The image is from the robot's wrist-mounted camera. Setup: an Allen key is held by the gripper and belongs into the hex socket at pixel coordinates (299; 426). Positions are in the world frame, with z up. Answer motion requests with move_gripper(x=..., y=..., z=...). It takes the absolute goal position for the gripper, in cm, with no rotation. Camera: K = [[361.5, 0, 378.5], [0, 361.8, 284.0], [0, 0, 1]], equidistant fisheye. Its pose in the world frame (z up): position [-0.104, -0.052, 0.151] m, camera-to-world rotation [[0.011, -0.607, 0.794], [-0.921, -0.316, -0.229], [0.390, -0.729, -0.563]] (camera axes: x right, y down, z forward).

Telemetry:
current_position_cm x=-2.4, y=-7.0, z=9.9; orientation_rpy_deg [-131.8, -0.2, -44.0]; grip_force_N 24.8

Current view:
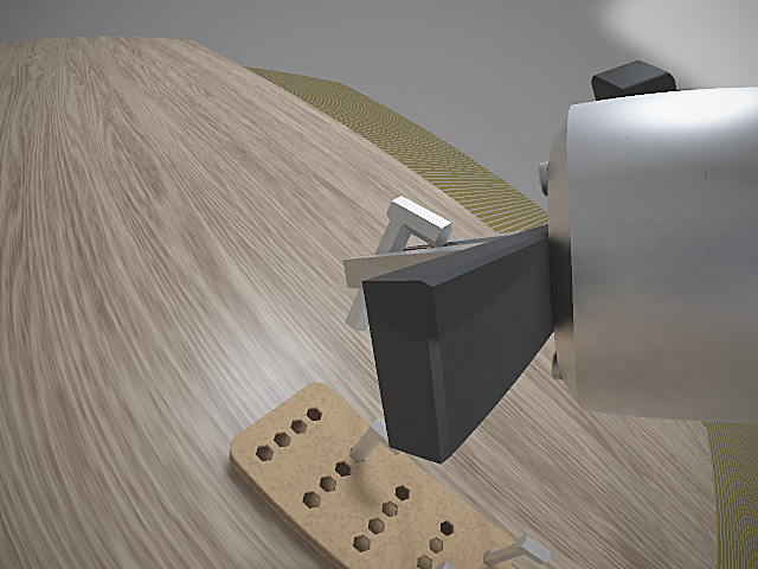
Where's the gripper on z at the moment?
9.9

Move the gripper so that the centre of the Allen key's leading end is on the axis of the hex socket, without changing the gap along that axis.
move_gripper(x=-1.8, y=-7.0, z=9.9)

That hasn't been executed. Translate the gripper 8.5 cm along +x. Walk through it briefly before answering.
Now at x=-2.4, y=-7.0, z=9.9
Move by x=8.5, y=0.0, z=0.0
x: -2.4 + 8.5 = 6.1
y: -7.0 + 0.0 = -7.0
z: 9.9 + 0.0 = 9.9
So: move_gripper(x=6.1, y=-7.0, z=9.9)
